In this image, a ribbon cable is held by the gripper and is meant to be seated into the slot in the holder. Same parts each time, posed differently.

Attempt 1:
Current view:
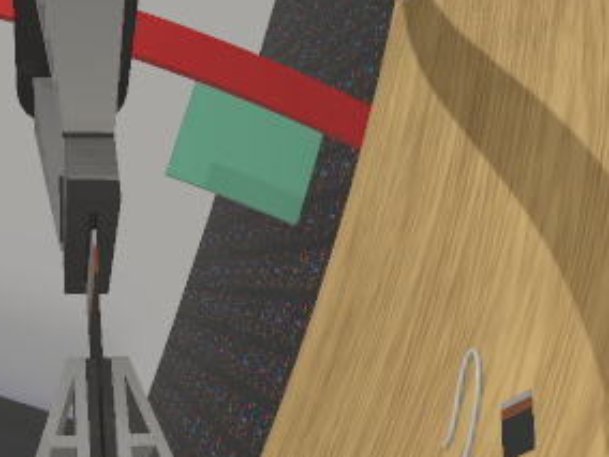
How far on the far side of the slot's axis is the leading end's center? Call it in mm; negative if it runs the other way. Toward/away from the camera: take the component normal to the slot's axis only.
0
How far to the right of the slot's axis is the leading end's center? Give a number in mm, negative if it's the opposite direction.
0
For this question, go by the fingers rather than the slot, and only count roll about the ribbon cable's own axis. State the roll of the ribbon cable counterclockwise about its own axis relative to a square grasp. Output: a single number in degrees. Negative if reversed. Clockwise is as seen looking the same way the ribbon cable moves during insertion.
0
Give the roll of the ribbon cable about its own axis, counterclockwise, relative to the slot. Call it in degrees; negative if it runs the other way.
0
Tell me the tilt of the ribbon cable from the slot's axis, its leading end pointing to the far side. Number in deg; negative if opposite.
0
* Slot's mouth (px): [90, 250]
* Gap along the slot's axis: 4 mm

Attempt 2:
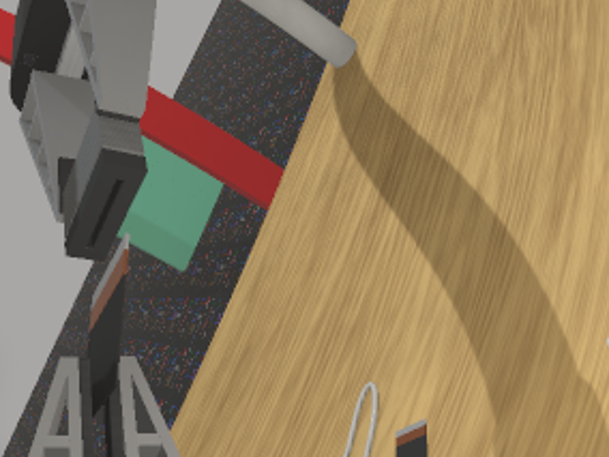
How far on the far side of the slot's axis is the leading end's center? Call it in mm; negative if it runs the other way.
-6
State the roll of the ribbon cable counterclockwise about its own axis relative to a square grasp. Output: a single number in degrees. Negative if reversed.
-13
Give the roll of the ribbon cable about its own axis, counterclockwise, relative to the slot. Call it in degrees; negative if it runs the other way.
0
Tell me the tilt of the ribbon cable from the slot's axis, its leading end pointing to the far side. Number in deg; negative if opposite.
0
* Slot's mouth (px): [103, 216]
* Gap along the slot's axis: 20 mm
